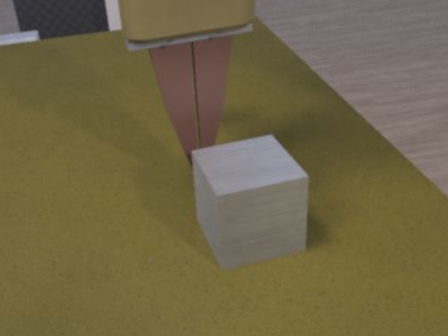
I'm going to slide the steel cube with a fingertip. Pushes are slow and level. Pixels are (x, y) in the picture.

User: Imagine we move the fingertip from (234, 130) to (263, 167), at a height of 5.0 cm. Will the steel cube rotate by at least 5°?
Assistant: Yes.
